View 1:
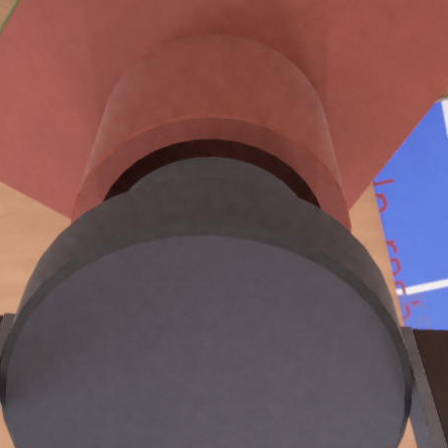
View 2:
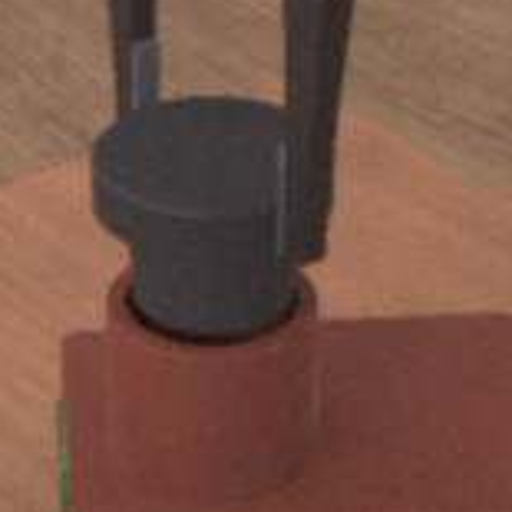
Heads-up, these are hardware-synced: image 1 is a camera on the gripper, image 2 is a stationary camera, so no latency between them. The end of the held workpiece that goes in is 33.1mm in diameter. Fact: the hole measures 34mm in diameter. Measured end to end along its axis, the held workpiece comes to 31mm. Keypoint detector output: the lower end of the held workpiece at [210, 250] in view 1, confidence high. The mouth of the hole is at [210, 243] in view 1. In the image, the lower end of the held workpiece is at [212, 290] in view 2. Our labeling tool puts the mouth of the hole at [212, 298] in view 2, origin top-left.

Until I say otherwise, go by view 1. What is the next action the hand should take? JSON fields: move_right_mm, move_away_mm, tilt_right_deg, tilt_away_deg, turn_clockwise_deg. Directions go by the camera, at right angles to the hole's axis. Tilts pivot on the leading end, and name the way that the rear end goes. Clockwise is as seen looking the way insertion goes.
{"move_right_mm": -0.1, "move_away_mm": 0.0, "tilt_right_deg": 0, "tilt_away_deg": 0, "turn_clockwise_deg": 0}
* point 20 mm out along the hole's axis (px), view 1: [207, 332]
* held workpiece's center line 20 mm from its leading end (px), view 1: [207, 342]
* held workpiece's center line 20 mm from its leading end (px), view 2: [212, 200]
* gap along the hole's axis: 1.8 mm
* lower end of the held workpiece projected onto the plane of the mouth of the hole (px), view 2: [212, 298]
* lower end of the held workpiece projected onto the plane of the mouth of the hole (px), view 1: [211, 243]
